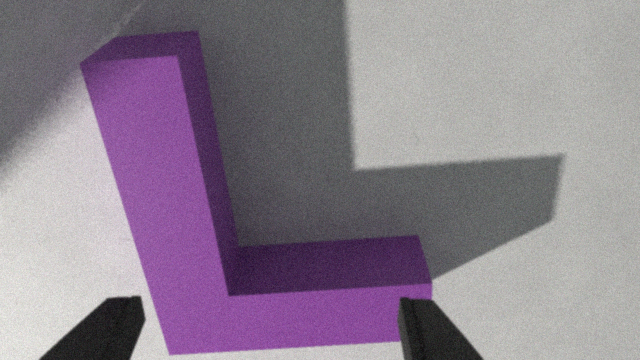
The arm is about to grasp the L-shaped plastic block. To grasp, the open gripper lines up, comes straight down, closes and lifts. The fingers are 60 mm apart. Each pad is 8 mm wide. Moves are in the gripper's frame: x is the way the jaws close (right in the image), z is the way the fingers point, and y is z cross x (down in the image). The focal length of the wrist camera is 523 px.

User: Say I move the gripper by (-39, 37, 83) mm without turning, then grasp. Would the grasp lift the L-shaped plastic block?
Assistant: Yes
